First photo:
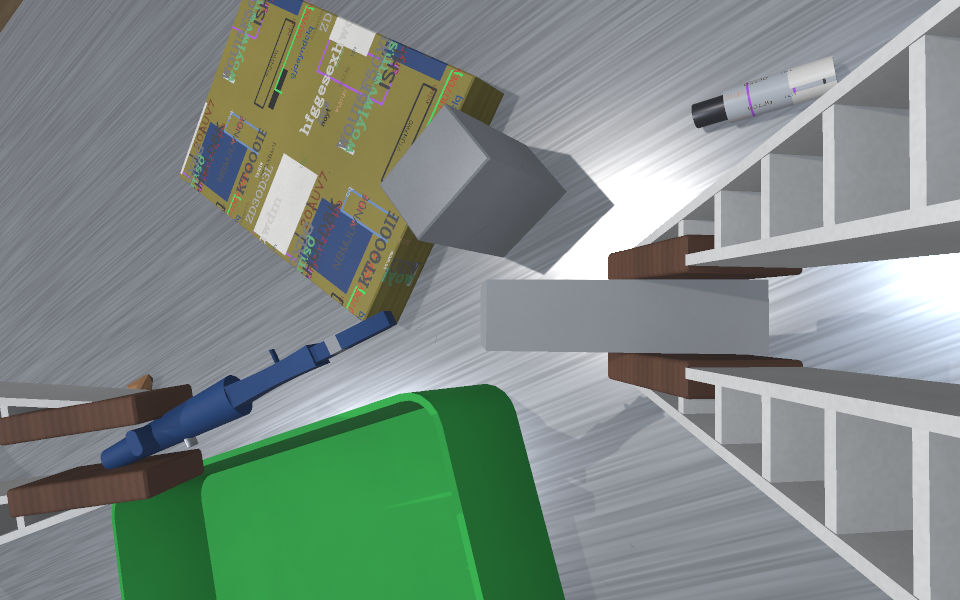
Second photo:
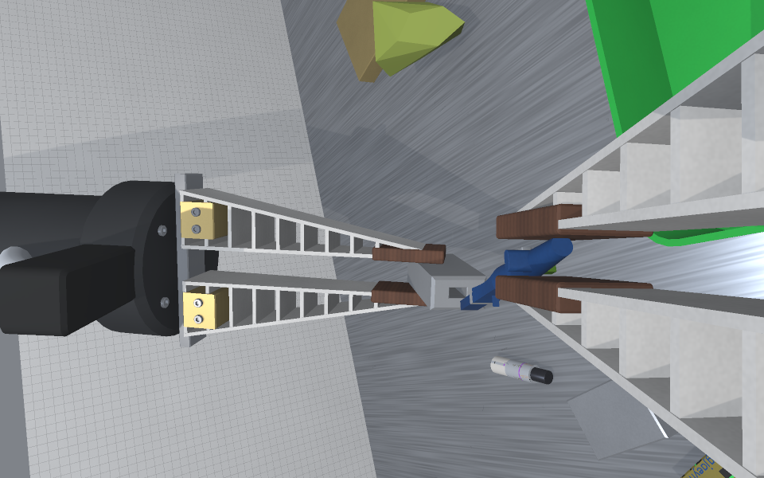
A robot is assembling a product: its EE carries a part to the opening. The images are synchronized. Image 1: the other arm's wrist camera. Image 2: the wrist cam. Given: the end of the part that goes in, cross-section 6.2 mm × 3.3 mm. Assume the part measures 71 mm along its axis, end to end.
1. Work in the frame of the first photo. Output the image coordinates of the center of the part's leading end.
(390, 317)
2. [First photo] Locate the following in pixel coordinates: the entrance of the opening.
(485, 316)
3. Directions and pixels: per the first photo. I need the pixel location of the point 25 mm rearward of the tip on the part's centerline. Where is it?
(288, 369)
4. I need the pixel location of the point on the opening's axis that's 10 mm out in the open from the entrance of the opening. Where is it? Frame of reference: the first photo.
(438, 316)
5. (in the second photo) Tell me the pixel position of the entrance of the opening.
(458, 292)
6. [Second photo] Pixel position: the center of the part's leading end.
(468, 305)
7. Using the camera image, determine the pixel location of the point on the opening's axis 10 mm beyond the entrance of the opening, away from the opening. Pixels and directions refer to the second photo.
(465, 299)
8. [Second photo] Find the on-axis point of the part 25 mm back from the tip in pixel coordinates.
(492, 290)
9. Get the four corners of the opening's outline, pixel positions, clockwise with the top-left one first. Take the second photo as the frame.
(449, 287), (467, 287), (466, 298), (449, 298)
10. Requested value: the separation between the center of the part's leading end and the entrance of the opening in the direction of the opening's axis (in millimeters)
20 mm
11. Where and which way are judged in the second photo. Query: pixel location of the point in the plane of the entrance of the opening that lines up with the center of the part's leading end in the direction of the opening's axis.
(453, 292)
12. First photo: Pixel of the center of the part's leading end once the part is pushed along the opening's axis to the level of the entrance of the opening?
(484, 318)
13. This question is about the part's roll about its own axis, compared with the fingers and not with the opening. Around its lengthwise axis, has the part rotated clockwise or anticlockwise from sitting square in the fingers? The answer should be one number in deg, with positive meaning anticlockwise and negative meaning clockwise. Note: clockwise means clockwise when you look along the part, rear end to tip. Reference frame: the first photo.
0
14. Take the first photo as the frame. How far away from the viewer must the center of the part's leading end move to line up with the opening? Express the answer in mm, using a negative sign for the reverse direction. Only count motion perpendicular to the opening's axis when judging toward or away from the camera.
2
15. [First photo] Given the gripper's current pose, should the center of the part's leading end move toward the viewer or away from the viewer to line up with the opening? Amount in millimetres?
away, 2 mm
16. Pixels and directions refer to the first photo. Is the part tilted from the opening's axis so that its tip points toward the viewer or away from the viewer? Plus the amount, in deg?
toward, 1°
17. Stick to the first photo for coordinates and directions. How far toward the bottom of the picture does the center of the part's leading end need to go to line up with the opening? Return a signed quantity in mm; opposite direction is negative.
0
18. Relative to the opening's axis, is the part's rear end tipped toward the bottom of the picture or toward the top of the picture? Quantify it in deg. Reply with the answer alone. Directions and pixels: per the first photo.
down, 27°
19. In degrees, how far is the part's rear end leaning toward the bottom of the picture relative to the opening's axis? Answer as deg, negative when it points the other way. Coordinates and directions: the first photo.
27
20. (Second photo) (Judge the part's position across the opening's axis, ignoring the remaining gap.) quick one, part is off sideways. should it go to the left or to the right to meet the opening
to the right
